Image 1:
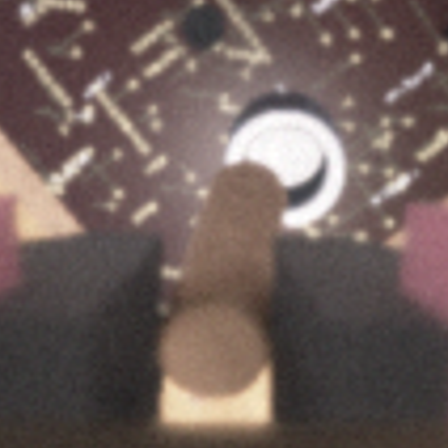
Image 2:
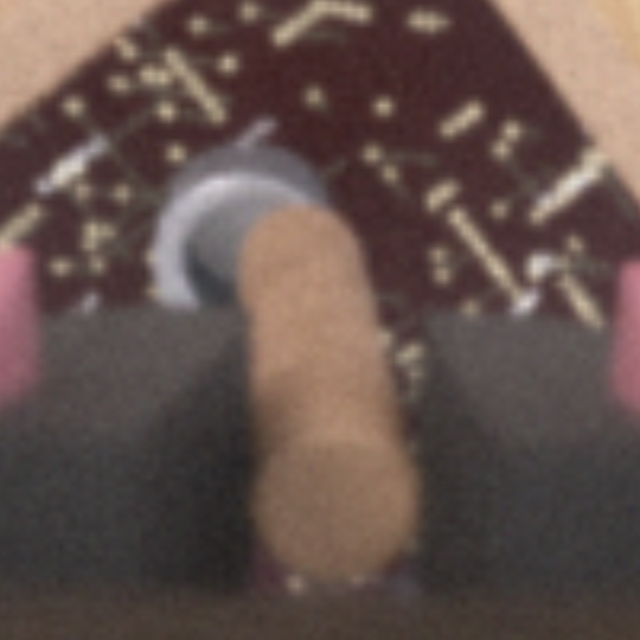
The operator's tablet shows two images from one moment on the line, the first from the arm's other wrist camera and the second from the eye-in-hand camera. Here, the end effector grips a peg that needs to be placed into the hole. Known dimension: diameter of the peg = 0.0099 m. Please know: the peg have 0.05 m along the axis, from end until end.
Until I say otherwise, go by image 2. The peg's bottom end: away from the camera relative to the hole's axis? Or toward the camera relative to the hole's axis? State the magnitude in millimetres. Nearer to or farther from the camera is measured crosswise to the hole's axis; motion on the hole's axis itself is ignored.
toward, 2.3 mm
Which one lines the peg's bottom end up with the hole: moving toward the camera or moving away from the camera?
away
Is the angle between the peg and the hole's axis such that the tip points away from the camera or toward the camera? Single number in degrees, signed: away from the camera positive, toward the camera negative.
0
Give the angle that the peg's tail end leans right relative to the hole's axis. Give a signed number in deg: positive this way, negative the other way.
3
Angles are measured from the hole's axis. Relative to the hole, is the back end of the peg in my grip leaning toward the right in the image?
Yes
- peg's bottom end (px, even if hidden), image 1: (247, 196)
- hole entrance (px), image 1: (285, 169)
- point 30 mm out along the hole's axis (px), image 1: (287, 241)
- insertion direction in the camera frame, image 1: [-0.04, -0.37, 0.93]
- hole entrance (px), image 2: (245, 266)
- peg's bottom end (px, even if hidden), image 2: (300, 261)
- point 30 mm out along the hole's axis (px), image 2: (234, 387)
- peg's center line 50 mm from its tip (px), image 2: (339, 508)
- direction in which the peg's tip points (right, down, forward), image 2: [-0.15, -0.37, 0.92]
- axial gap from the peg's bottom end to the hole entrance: 5.7 mm
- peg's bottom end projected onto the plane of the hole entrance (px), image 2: (300, 242)
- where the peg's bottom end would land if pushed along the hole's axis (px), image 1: (248, 184)
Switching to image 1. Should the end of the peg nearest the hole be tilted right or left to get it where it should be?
left
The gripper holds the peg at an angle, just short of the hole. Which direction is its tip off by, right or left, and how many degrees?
Right, 3 degrees
